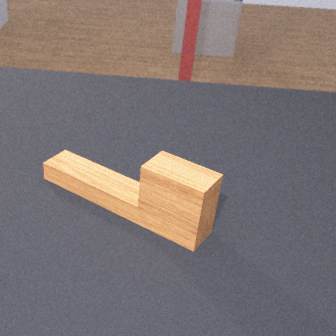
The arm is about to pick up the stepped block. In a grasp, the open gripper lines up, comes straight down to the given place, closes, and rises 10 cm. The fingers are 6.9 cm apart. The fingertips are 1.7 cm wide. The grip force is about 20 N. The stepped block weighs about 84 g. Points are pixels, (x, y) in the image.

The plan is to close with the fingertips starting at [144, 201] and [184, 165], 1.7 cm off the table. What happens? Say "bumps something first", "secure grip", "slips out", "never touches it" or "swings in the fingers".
bumps something first
